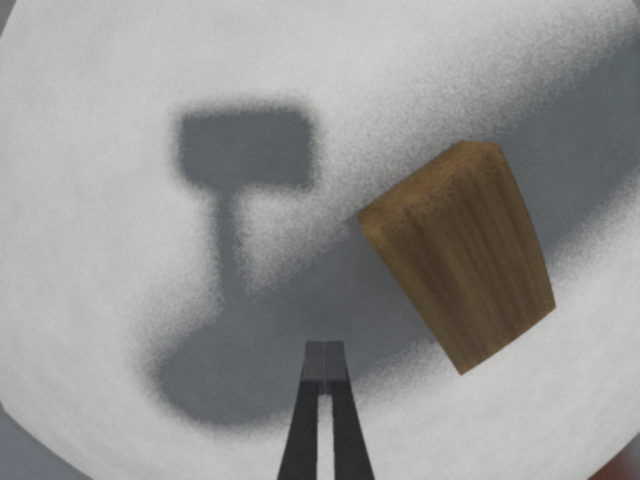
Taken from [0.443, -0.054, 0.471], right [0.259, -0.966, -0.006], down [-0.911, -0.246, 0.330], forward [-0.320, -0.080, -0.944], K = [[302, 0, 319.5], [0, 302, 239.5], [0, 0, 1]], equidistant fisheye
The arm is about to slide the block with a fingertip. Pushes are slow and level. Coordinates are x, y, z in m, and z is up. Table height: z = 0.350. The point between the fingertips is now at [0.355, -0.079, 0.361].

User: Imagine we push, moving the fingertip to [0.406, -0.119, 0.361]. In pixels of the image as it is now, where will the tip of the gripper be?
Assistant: [445, 271]

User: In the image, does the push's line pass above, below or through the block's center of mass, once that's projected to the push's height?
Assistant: Through it

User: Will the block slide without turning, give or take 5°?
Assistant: Yes.
